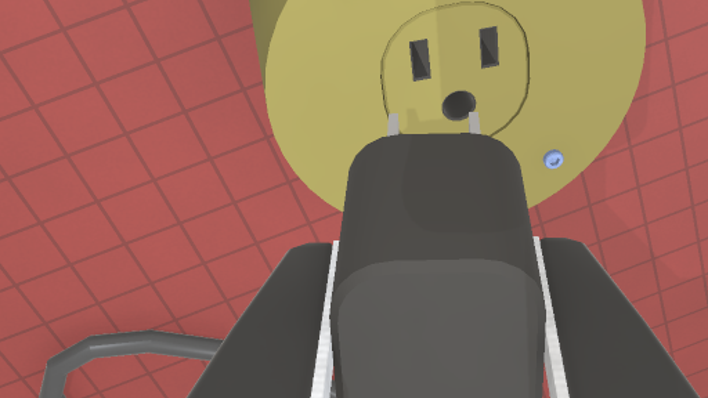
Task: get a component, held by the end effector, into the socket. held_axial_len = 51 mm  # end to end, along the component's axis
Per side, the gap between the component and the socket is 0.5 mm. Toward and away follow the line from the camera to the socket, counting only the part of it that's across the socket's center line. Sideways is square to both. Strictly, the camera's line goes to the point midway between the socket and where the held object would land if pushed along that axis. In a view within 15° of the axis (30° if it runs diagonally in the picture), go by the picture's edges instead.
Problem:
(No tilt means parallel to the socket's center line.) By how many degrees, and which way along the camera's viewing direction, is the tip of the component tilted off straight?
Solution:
10° away from the camera

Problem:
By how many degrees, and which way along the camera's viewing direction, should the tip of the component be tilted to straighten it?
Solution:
10° toward the camera

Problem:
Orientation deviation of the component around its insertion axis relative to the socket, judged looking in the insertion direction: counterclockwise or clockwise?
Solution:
clockwise

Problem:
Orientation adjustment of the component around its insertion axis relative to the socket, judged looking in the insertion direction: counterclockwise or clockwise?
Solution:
counterclockwise

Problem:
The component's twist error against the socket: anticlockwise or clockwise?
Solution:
The twist error is clockwise.

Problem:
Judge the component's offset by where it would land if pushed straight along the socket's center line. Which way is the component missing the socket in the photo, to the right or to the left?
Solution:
It's missing it to the left.

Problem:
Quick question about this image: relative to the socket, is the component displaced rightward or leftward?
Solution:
It's displaced leftward.

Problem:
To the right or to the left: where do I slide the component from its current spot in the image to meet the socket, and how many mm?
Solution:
To the right, 9.1 mm

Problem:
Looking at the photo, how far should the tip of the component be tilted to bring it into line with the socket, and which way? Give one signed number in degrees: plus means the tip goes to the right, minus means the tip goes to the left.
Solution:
-9°

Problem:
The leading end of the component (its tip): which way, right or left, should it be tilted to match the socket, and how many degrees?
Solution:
Left, 9°
